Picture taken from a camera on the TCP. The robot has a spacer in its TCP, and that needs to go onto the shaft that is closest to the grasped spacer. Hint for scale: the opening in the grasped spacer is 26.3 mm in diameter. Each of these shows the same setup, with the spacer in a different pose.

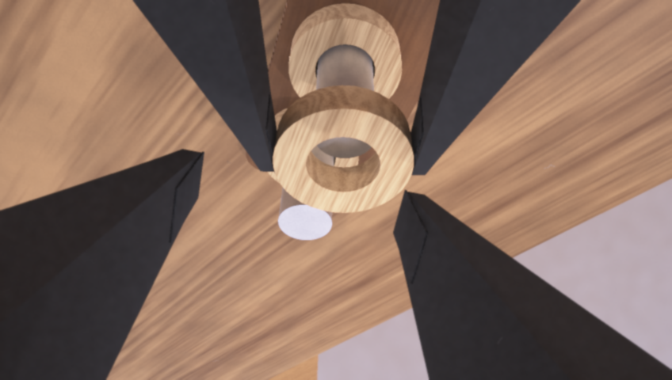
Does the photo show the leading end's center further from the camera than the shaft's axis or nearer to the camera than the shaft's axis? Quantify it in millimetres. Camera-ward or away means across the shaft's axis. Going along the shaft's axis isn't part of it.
Nearer, 0.4 mm
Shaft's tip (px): [344, 134]

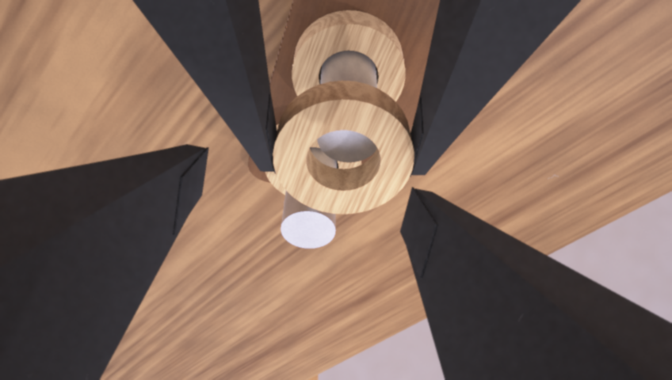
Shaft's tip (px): [349, 137]

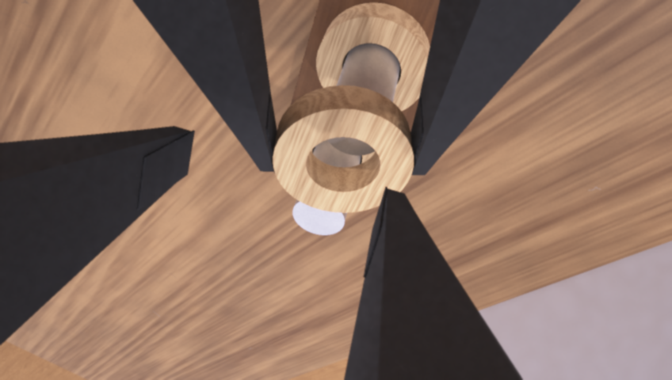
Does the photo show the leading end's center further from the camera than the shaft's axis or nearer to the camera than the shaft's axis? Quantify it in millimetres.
Further, 1.0 mm
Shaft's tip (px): [354, 131]

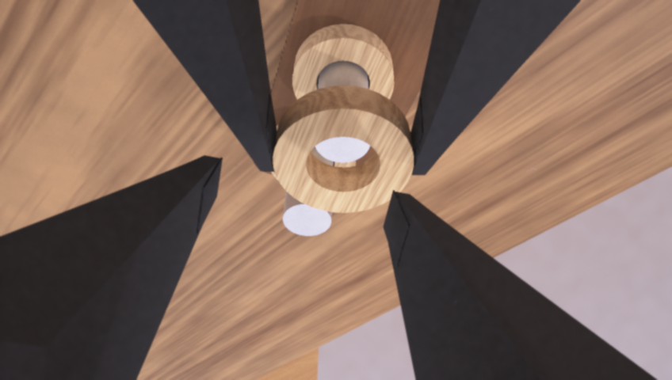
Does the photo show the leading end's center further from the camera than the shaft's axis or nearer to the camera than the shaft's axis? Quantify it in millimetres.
Nearer, 18.6 mm
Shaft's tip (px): [342, 141]

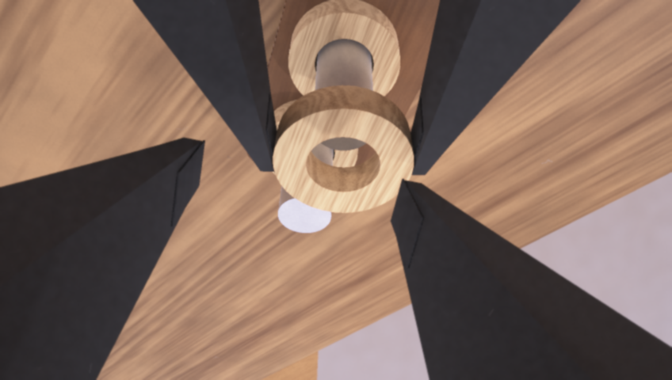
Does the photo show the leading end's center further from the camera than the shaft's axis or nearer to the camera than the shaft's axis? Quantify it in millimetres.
0.0 mm
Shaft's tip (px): [343, 126]
